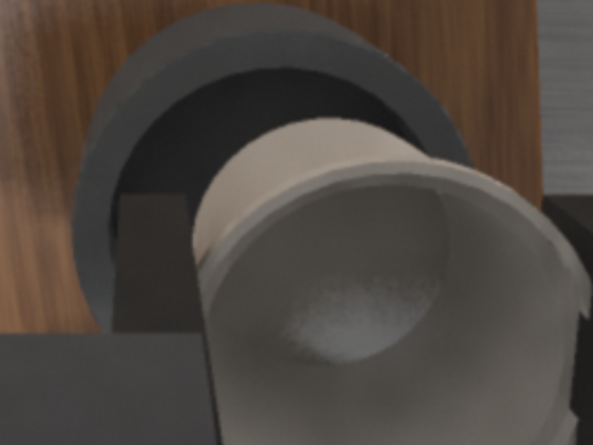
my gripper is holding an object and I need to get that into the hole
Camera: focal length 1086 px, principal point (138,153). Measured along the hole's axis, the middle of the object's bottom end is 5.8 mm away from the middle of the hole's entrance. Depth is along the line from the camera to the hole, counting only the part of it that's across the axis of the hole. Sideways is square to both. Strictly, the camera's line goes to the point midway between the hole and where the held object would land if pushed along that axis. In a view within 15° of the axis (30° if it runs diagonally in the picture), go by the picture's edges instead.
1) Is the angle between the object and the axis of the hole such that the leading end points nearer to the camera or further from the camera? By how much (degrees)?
0°

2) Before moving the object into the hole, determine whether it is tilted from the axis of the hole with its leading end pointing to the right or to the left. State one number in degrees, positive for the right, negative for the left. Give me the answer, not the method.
0

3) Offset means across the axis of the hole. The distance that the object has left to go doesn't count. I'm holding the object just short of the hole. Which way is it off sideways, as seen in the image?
Right.
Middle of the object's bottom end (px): (324,248)
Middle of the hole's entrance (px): (276,233)
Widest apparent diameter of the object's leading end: 265 px
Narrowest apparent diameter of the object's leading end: 247 px
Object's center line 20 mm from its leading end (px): (359,317)
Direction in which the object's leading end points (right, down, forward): [0.00, -0.24, 0.97]
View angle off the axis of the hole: 19°
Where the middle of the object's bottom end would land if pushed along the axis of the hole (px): (315,231)
